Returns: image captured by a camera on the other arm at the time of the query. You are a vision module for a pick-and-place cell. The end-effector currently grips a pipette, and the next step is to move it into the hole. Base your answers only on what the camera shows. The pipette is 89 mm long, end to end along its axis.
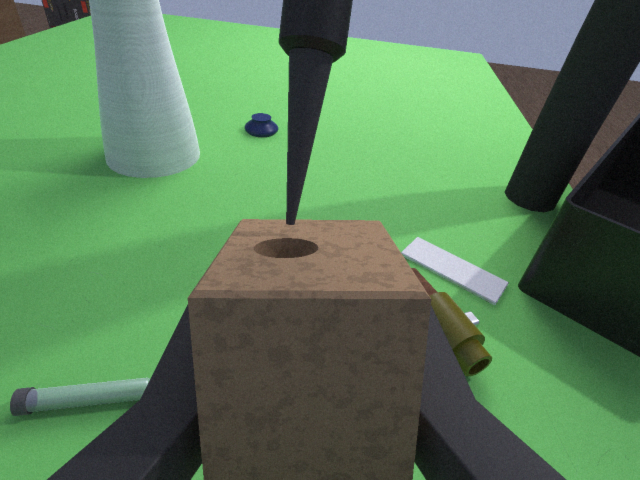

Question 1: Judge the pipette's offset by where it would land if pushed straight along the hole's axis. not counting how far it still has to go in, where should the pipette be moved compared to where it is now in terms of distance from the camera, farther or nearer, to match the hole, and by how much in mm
nearer, 5.8 mm
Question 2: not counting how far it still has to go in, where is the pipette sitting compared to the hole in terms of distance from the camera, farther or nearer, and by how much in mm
farther, 5.8 mm
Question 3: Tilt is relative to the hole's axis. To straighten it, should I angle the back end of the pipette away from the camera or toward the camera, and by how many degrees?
Toward the camera, 8 degrees
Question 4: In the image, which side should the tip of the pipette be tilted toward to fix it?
Right
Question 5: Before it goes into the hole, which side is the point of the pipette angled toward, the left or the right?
It's angled toward the left.
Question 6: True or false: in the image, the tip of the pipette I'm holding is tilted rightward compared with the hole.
False
